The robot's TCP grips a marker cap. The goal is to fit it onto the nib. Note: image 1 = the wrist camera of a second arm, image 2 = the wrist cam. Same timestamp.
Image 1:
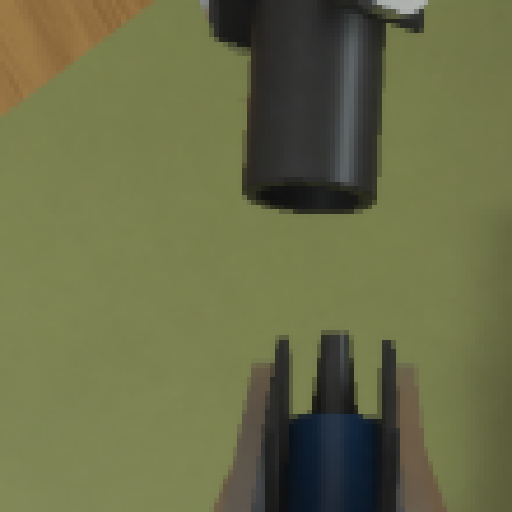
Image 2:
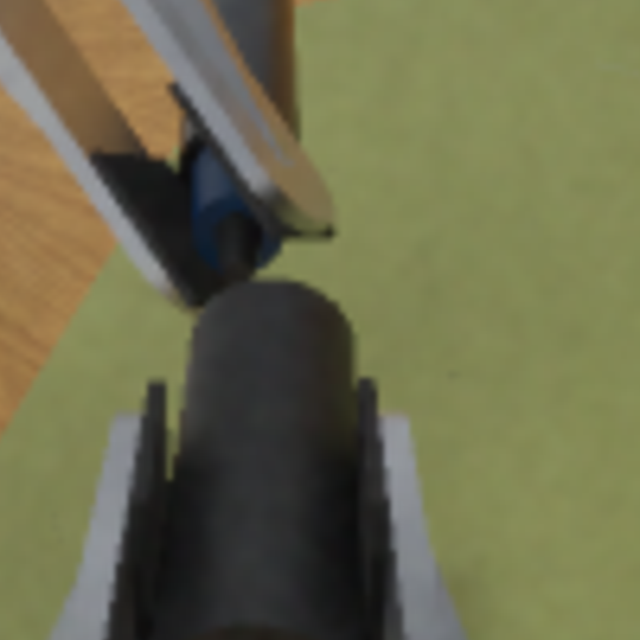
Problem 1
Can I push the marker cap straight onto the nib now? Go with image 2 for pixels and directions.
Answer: Not yet. Tilt the marker cap's tail end 2° to the right, pivoting on its leading end. Move the marker cap 4 mm to the left and 1 mm away from the viewer. Then push it straight on.
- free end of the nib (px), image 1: (335, 334)
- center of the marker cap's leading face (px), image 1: (309, 199)
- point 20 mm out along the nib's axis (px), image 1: (338, 173)
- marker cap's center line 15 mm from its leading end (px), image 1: (316, 81)
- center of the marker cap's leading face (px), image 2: (272, 348)
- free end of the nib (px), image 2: (237, 276)
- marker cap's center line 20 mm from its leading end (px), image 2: (266, 466)
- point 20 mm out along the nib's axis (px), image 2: (235, 373)
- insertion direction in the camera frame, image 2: [-0.03, -0.57, 0.82]
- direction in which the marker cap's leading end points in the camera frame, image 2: [0.01, -0.59, 0.81]
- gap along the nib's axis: 17 mm
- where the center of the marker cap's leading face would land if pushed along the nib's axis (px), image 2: (271, 267)
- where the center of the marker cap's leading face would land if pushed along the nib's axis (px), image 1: (306, 336)
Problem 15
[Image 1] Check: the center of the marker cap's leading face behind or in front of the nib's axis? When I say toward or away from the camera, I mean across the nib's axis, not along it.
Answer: behind
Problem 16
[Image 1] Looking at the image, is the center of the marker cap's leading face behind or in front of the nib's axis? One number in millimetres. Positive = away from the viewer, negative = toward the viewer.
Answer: 2
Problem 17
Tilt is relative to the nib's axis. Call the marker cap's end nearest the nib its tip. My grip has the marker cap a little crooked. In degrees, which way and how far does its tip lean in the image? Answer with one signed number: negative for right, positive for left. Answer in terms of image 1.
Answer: 2°
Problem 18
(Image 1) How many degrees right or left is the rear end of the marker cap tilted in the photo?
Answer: 2° right.
